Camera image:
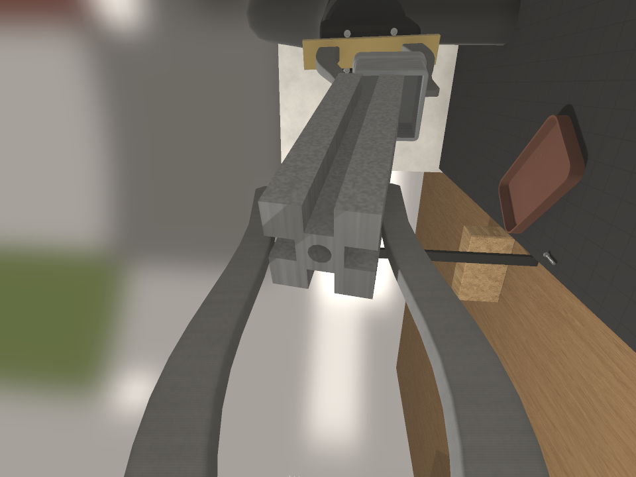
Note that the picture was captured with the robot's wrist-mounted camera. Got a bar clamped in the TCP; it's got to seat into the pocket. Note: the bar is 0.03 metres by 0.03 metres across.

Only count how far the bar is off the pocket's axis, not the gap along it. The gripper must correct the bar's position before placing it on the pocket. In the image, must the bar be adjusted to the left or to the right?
To the right
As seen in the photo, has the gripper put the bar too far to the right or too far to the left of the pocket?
It has put it too far to the left.
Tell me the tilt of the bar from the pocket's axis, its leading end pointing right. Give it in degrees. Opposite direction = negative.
6.4
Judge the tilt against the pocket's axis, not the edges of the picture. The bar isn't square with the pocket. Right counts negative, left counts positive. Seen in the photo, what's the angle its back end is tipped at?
6.4°
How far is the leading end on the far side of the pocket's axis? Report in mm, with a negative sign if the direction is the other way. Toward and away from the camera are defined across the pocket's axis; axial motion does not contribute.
-4
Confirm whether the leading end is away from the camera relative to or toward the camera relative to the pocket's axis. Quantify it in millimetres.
toward, 4 mm
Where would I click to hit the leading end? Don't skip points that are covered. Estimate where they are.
(369, 106)
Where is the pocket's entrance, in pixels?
(387, 108)
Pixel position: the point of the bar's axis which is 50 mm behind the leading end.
(353, 154)
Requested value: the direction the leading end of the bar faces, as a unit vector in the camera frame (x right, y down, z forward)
[0.23, -0.65, 0.73]
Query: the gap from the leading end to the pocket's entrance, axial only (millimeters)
6 mm
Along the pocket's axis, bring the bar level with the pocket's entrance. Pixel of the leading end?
(369, 102)
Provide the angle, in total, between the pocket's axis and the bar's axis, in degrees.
6.4°
